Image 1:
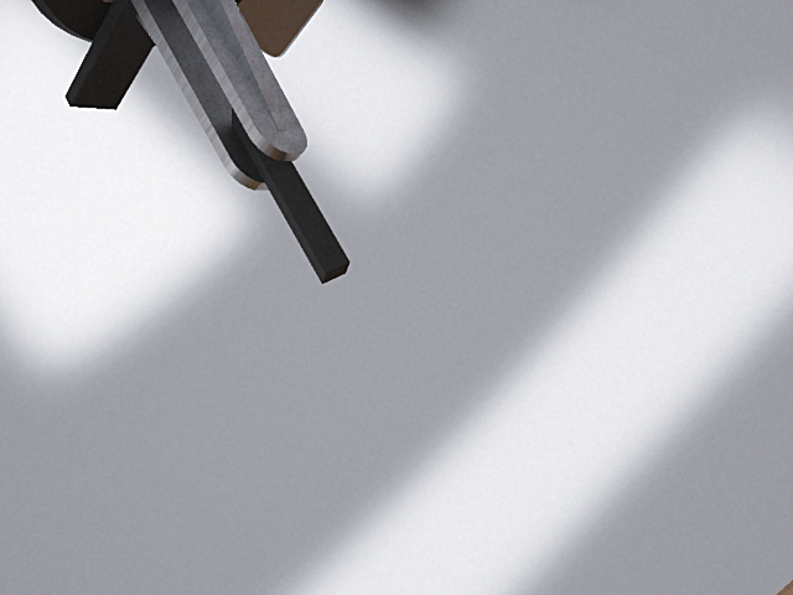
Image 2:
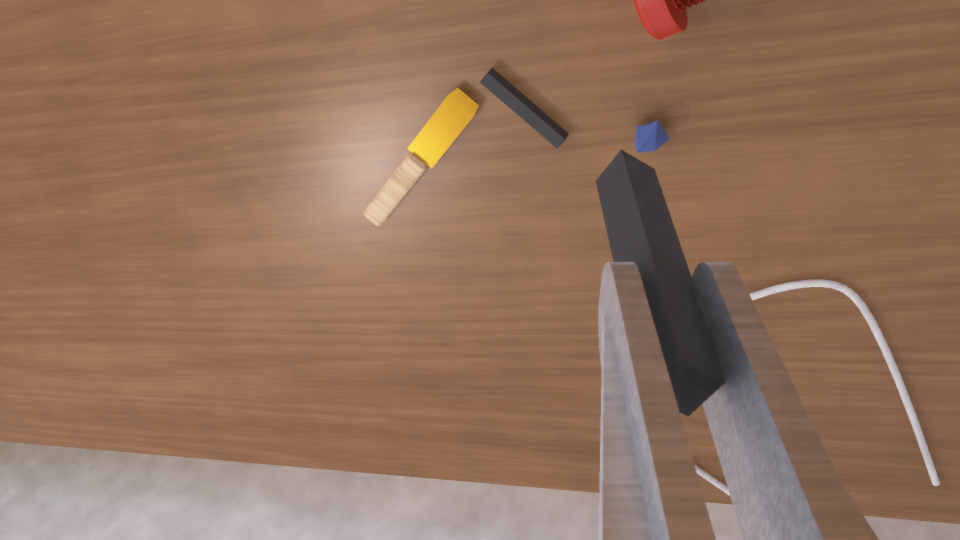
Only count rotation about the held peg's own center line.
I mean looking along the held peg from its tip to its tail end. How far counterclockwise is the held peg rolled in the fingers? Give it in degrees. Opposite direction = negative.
32
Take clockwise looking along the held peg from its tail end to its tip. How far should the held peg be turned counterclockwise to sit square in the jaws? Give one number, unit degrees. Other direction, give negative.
32
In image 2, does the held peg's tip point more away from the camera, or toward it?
Away
